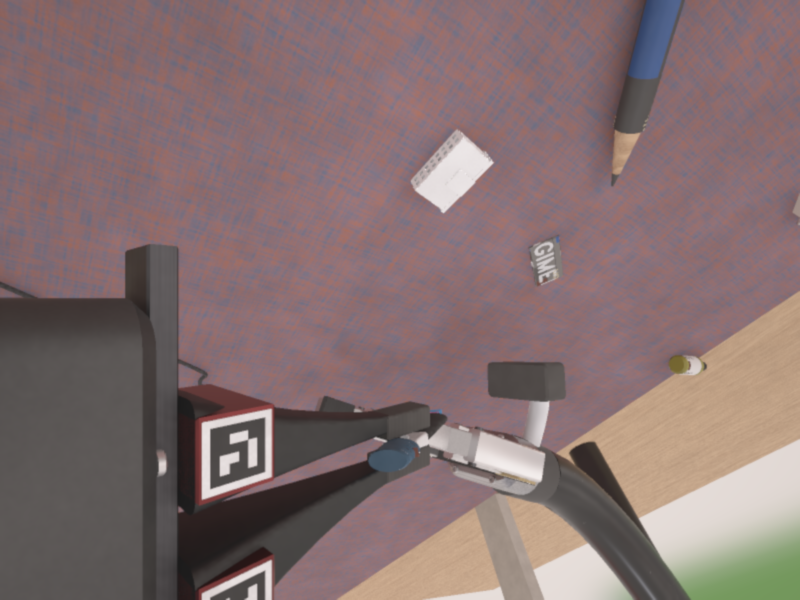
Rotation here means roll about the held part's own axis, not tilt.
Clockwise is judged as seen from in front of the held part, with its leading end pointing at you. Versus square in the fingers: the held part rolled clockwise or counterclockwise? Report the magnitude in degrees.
Clockwise, 9 degrees
